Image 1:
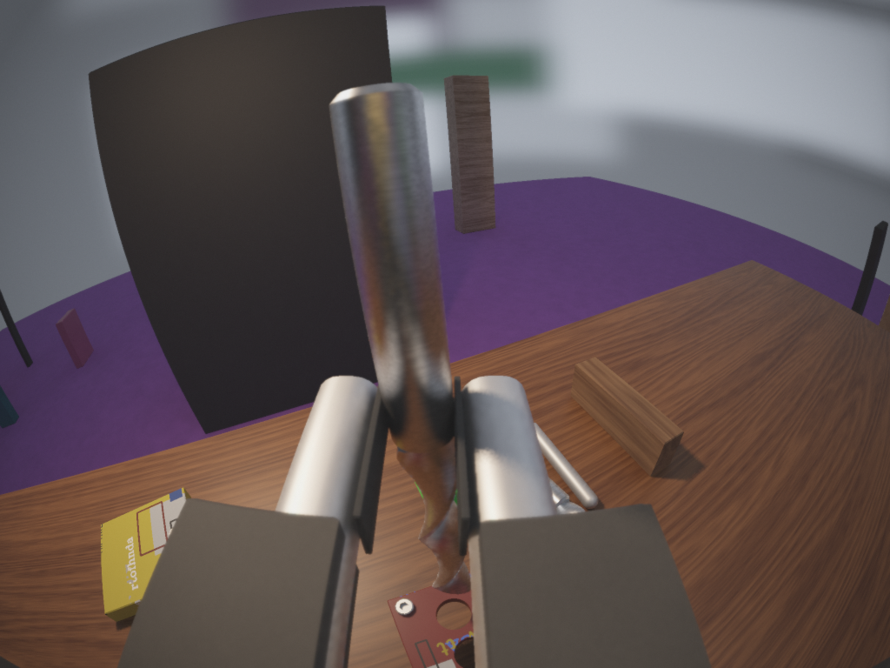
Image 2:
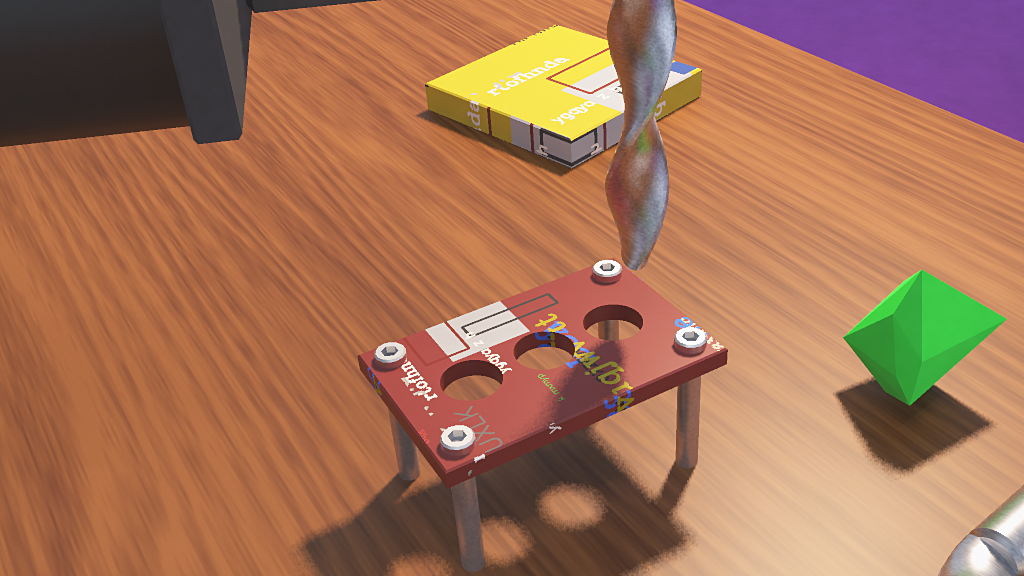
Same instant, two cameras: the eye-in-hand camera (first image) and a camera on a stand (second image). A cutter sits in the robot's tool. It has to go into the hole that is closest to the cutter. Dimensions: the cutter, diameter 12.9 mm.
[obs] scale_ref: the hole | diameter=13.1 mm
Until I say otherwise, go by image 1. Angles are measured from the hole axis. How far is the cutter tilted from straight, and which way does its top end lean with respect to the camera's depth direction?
2.0 degrees, top end away from the camera
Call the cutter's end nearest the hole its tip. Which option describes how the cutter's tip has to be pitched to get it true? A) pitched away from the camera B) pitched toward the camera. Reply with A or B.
A
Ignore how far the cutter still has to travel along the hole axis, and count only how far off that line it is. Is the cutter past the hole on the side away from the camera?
Yes
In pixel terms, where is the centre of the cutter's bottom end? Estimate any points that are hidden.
[452, 586]
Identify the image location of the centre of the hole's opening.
[453, 613]
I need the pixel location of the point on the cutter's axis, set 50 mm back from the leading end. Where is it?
[436, 504]
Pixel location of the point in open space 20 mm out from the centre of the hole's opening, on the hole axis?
[450, 596]
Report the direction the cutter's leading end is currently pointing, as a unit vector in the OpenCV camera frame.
[0.09, 0.86, 0.50]
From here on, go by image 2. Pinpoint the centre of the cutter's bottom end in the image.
[634, 253]
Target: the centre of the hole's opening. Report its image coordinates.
[613, 322]
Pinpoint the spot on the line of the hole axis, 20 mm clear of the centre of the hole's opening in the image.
[611, 244]
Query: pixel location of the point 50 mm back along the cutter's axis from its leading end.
[642, 21]
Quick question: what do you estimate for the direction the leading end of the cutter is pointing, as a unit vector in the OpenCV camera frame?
[0.04, 0.83, 0.56]
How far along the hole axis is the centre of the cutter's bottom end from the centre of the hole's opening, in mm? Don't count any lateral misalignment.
17.4 mm
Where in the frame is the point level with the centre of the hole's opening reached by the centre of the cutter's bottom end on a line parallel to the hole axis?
[635, 320]
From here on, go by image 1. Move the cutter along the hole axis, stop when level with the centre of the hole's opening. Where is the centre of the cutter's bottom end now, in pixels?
[455, 602]
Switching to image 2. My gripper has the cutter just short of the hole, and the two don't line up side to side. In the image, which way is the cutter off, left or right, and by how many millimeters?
Right, 4.8 mm
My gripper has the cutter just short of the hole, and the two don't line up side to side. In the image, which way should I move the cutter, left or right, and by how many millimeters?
Left, 4.8 mm
